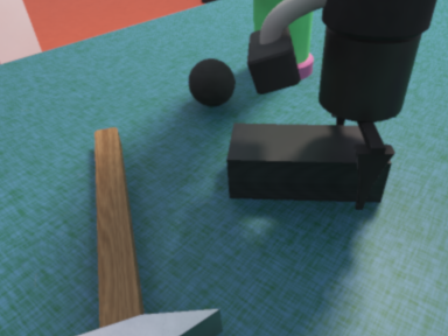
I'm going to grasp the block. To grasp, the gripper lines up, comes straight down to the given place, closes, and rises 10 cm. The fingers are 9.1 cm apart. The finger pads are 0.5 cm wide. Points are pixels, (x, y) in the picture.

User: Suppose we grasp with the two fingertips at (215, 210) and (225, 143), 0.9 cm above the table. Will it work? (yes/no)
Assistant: no
